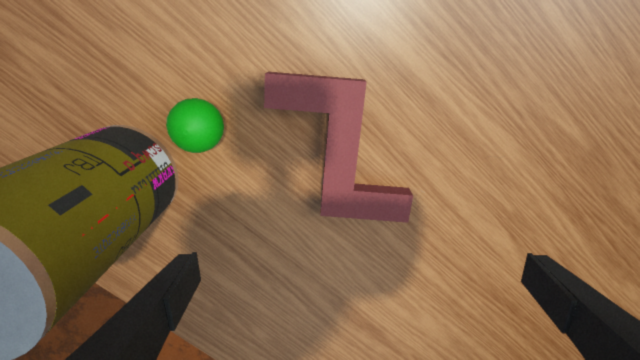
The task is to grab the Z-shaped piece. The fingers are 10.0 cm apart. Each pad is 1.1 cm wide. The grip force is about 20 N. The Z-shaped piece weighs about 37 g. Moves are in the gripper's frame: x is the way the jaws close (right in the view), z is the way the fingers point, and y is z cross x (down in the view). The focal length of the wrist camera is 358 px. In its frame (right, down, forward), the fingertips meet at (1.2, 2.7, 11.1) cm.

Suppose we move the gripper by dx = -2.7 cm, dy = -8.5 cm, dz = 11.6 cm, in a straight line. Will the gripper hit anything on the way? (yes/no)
no

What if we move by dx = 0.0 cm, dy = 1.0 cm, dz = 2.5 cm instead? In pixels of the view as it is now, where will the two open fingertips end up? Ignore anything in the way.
(224, 251) and (485, 251)

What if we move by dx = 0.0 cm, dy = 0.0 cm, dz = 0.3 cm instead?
(202, 261) and (518, 262)

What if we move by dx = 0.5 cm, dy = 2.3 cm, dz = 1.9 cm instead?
(236, 286) and (499, 288)

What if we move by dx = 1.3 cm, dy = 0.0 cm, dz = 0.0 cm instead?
(239, 266) and (565, 267)

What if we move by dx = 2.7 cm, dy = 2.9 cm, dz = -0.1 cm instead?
(289, 341) and (589, 343)

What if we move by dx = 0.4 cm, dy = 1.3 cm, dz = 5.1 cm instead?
(248, 224) and (468, 225)

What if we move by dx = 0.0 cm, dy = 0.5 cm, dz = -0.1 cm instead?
(200, 282) and (522, 283)

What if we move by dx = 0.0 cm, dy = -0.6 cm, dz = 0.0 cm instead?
(196, 248) and (527, 249)
